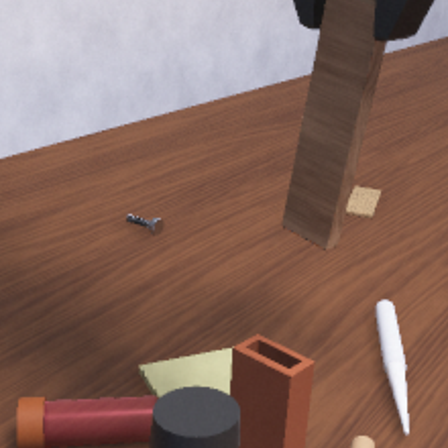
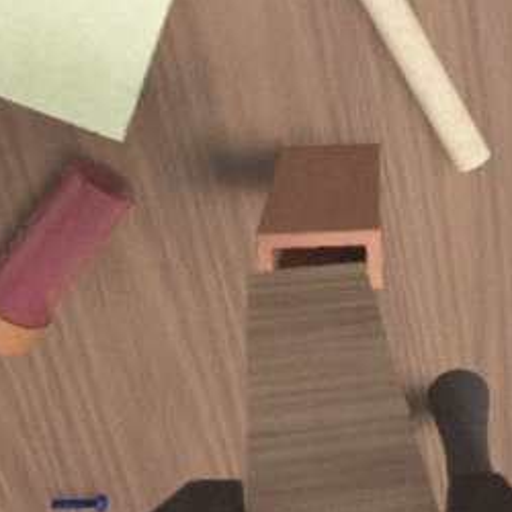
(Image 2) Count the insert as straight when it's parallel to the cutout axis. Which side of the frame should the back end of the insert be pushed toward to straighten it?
Left
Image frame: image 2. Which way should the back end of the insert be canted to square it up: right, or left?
It should be canted left.
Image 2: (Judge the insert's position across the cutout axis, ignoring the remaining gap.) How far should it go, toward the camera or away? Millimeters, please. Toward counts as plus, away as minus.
-13.4 mm
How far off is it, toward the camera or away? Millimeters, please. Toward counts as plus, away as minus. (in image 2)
+13.4 mm
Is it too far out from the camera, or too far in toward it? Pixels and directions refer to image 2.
Too far in toward the camera, 13.4 mm.
